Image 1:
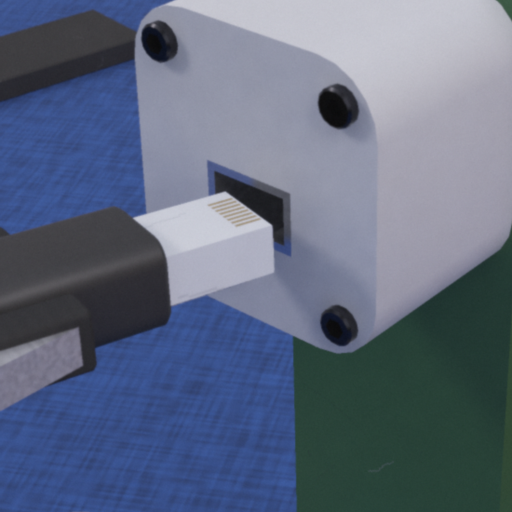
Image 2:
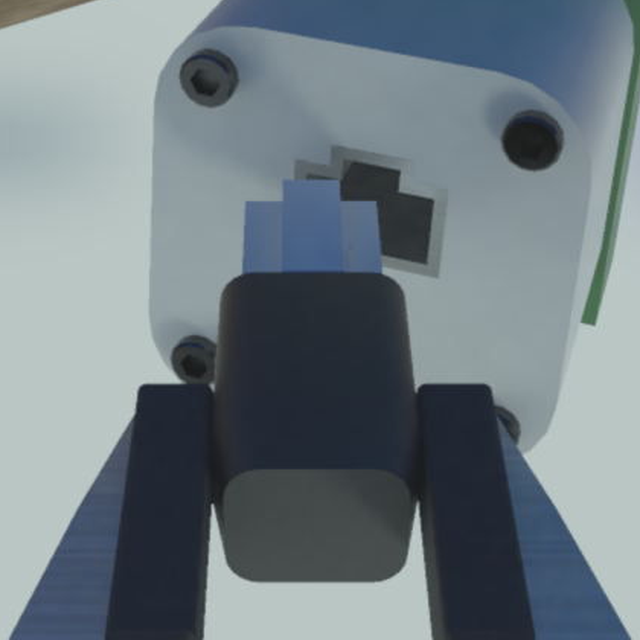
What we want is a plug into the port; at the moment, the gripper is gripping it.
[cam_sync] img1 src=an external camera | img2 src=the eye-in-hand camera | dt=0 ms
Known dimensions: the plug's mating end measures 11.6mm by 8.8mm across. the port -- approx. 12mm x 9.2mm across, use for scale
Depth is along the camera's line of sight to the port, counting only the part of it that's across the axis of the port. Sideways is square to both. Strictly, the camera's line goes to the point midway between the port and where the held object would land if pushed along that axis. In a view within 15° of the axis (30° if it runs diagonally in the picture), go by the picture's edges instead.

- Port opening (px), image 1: (249, 207)
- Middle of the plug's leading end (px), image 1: (250, 231)
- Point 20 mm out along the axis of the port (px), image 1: (135, 271)
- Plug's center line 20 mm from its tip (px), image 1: (104, 275)
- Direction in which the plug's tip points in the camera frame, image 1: [0.81, -0.26, 0.53]
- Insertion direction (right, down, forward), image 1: [0.59, -0.38, 0.71]
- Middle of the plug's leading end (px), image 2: (310, 231)
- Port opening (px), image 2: (367, 218)
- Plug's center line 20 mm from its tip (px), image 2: (313, 366)
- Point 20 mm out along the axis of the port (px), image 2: (302, 336)
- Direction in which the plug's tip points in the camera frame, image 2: [0.00, -0.45, 0.89]
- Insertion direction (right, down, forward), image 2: [0.30, -0.40, 0.86]
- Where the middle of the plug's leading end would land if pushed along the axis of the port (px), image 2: (323, 209)
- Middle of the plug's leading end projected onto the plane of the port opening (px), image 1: (273, 218)
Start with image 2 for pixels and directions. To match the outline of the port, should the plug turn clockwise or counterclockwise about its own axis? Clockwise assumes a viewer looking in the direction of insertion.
Clockwise
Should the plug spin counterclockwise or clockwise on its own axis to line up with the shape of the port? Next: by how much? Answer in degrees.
3° clockwise
